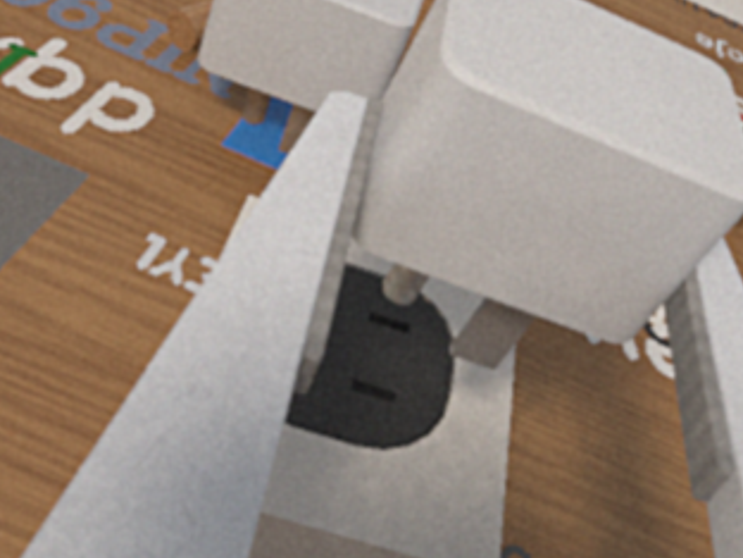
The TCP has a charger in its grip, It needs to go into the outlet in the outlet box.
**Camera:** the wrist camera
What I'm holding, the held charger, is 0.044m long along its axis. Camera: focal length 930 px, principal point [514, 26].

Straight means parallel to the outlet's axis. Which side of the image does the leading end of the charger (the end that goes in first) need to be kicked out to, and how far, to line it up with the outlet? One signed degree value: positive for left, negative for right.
-5.2°
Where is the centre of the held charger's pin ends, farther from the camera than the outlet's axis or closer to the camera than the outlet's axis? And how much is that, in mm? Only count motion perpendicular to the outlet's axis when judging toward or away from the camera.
closer, 6.5 mm
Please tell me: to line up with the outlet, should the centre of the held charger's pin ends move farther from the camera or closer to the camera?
farther
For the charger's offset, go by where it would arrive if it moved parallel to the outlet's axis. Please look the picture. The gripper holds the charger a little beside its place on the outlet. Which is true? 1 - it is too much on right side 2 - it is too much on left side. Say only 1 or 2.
1
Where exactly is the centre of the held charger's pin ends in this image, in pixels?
[439, 306]
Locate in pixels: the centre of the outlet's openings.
[349, 345]
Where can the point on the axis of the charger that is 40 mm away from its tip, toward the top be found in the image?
[589, 90]
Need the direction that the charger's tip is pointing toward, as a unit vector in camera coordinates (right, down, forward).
[-0.45, 0.74, 0.49]
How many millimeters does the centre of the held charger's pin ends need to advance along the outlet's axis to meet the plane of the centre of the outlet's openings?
22.3 mm
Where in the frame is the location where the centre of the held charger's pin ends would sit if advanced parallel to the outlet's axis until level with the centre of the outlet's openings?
[387, 406]
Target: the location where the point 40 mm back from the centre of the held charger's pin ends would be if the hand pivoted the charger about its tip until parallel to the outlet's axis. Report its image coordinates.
[561, 72]
